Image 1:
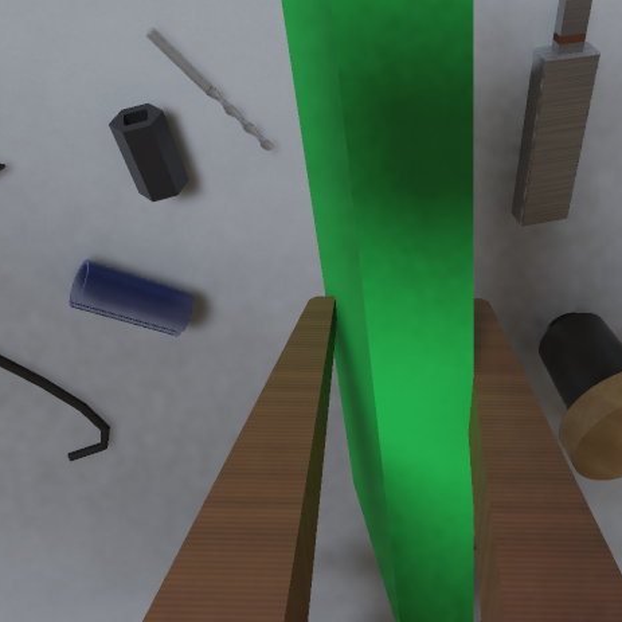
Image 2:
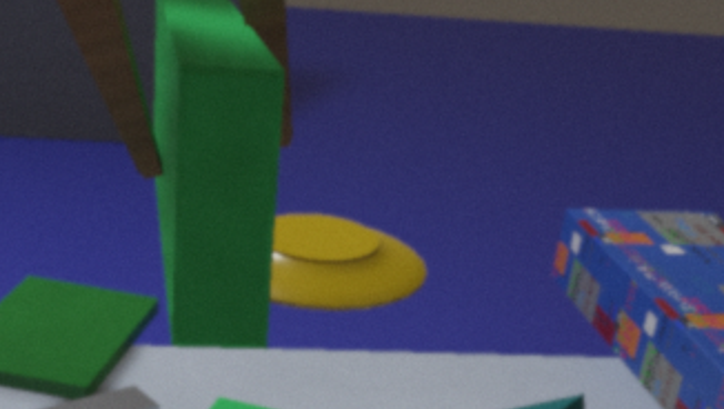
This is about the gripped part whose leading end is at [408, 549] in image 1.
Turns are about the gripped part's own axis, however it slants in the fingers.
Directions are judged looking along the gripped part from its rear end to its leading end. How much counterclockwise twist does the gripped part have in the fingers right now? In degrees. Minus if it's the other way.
17
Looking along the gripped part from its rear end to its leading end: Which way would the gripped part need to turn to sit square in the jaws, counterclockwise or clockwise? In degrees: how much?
Clockwise, 17°
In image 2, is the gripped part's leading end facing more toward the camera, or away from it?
Toward
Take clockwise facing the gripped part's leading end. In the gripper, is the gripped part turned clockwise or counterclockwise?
Clockwise
